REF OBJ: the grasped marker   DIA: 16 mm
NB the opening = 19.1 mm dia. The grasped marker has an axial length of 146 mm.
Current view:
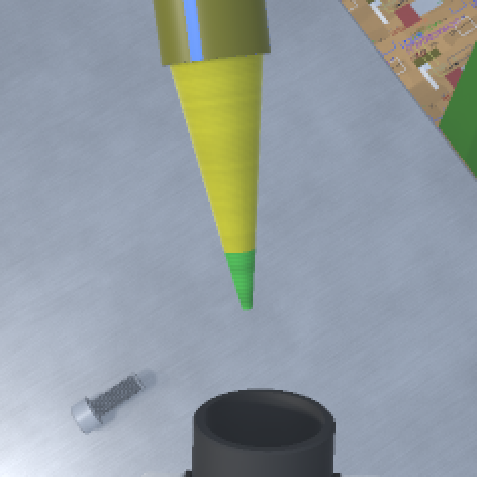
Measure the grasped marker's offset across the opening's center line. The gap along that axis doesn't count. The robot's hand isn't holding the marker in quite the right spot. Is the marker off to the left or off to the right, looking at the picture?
It's off to the left.

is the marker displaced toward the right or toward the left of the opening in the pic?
toward the left

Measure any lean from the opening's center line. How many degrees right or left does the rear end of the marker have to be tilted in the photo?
8° right.

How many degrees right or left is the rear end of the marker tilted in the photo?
8° left.

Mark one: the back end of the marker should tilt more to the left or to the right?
right
